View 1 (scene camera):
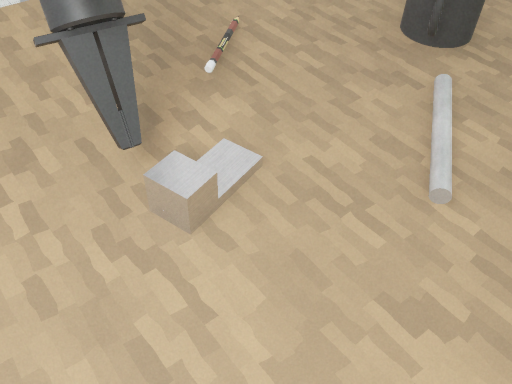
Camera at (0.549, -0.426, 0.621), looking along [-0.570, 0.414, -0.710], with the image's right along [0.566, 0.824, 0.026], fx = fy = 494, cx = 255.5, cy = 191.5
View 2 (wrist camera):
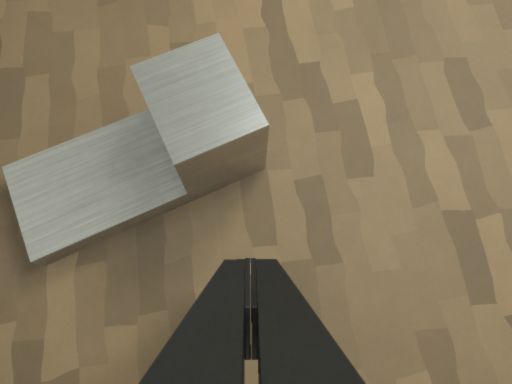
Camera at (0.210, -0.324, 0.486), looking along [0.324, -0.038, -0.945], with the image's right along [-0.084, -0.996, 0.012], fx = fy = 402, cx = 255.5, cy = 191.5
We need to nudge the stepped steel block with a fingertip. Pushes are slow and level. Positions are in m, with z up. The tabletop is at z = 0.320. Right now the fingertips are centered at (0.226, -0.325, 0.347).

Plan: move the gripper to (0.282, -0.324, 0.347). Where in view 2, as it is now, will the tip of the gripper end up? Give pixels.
(234, 133)

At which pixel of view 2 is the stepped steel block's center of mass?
(168, 143)

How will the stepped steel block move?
It slides, and turns counterclockwise by about 20° (seen from above).

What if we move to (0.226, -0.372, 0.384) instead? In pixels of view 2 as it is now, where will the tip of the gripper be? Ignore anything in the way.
(428, 247)

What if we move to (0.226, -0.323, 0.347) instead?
(244, 280)
